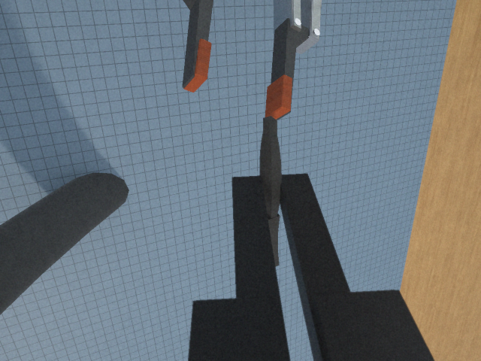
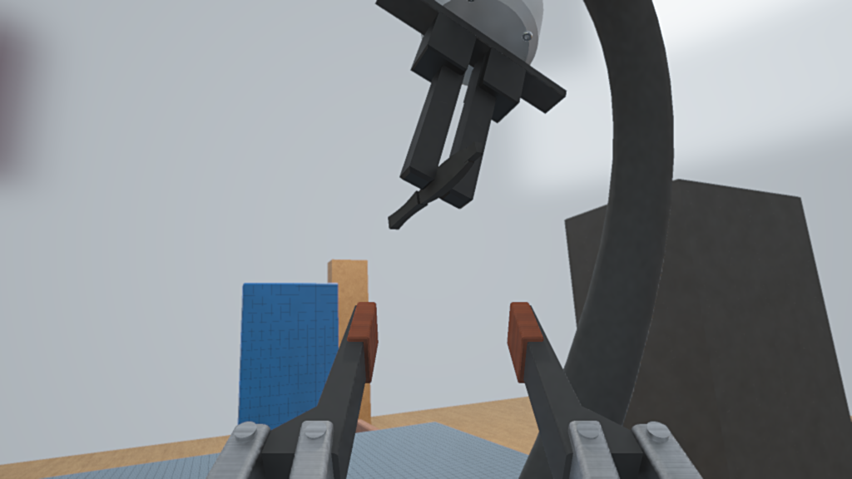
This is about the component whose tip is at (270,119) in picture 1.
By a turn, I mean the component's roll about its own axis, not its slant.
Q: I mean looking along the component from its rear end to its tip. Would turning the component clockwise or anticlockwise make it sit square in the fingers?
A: anticlockwise
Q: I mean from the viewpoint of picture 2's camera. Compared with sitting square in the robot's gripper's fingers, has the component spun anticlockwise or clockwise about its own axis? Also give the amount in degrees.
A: 23° anticlockwise
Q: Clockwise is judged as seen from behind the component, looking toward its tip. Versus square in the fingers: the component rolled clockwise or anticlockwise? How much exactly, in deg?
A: 23° clockwise
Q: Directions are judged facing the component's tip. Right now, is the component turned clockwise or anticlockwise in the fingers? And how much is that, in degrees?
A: 23° anticlockwise
